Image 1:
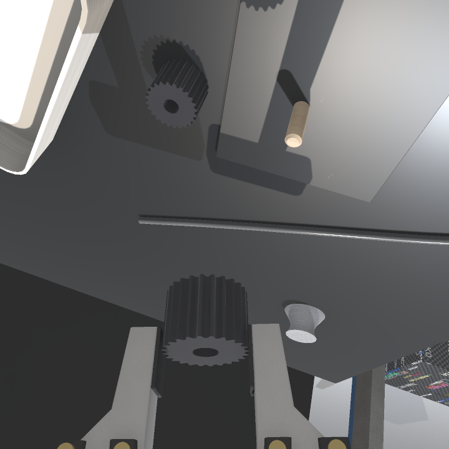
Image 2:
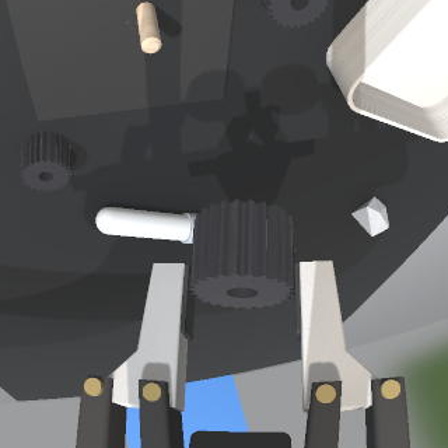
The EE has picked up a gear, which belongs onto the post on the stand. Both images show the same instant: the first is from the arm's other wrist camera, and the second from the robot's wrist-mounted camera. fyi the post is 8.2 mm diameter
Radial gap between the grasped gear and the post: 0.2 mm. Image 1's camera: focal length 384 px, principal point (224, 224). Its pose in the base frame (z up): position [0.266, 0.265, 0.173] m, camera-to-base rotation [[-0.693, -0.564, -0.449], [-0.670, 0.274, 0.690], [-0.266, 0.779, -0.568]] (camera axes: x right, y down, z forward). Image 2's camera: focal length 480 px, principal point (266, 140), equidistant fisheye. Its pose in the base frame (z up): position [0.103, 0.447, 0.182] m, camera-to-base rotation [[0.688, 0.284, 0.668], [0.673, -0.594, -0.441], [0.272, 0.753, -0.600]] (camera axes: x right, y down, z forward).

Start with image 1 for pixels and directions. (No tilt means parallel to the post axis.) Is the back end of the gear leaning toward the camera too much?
Yes

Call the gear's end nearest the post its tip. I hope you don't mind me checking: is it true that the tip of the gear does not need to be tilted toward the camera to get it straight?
No

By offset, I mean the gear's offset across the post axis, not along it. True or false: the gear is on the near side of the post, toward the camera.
False

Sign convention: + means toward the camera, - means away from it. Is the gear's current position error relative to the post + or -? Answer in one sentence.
The error is -.
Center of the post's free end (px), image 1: (292, 142)
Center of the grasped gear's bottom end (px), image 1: (207, 294)
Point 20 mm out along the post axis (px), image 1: (285, 172)
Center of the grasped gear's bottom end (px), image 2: (243, 224)
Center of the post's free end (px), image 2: (151, 47)
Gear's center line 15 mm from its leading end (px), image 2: (242, 273)
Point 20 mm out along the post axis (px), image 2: (157, 81)
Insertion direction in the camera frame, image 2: [-0.27, -0.75, 0.60]
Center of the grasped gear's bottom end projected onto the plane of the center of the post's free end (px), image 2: (191, 38)
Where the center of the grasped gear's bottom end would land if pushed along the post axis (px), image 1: (259, 137)

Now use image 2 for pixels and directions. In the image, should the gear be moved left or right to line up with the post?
Left

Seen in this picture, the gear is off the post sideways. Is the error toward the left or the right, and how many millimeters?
Toward the right, 16.2 mm

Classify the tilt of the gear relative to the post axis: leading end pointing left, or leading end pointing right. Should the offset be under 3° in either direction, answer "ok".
Right
